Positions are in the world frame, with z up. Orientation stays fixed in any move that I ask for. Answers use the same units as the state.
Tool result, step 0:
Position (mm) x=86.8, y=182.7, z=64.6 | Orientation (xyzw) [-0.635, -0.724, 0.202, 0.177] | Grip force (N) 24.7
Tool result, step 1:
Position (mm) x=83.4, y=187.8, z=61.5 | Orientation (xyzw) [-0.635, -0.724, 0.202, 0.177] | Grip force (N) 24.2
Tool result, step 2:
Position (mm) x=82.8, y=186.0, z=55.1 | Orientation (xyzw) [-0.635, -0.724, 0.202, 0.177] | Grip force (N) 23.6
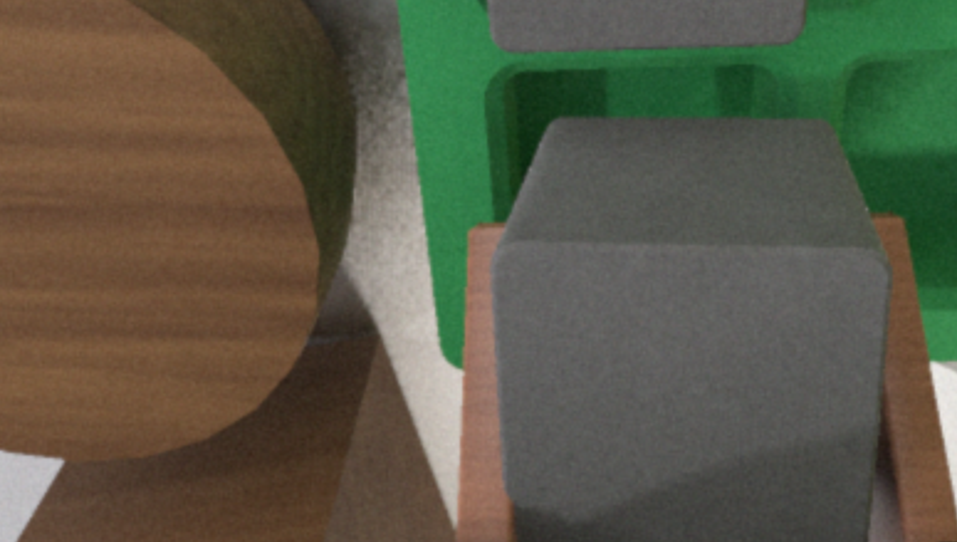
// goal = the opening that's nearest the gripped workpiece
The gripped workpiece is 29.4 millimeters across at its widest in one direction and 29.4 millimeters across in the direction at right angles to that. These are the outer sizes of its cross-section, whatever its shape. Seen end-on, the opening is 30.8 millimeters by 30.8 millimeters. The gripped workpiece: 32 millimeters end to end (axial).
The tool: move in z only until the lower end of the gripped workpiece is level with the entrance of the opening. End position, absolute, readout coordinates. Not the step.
x=82.8, y=186.0, z=42.7

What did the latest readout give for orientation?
[-0.635, -0.724, 0.202, 0.177]

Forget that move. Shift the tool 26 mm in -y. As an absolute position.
x=82.8, y=160.0, z=55.1

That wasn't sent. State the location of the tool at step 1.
x=83.4, y=187.8, z=61.5
